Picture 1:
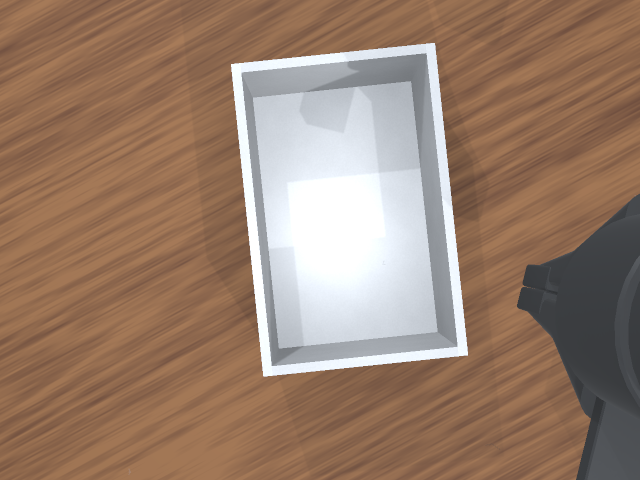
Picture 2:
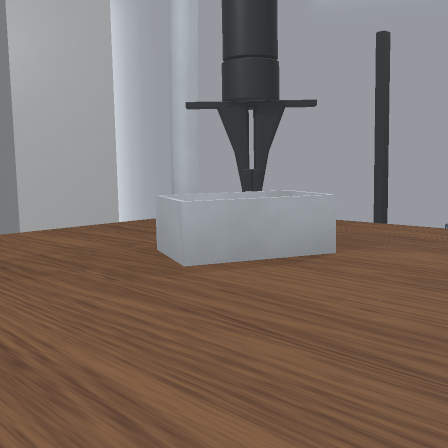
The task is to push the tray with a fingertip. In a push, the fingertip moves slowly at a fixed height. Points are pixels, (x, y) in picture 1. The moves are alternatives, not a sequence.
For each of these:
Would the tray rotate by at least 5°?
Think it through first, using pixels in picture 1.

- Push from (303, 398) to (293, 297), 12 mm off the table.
Center of mass: (346, 213)
Looking along the push, its line passes 29 mm left of the center of mass.
Pushing on the left turns it clockwise.
Answer: Yes.

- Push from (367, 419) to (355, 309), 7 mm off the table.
Center of mass: (346, 213)
The line of the push goes through the center of mass.
That leaves almost no lever to turn it.
Answer: No.
